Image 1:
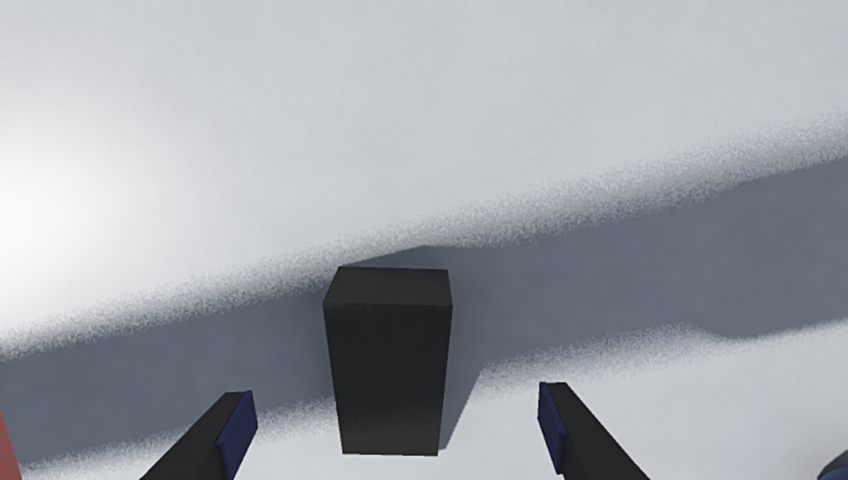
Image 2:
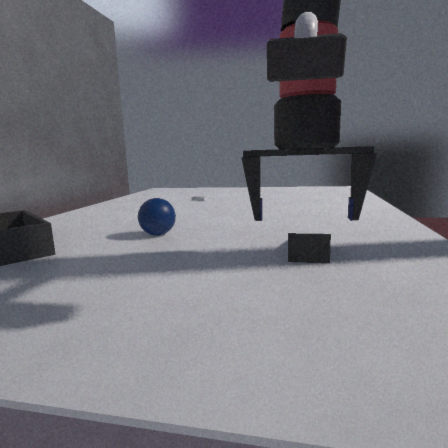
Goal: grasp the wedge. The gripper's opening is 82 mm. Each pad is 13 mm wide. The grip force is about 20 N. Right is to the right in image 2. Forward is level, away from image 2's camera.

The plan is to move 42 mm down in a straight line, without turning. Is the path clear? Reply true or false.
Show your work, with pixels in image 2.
Path of the gripper's tip: (304, 219) to (304, 260)
Height above the table: 34 mm to -8 mm
After 34 mm, a finger hits the table at (261, 254).
Answer: false
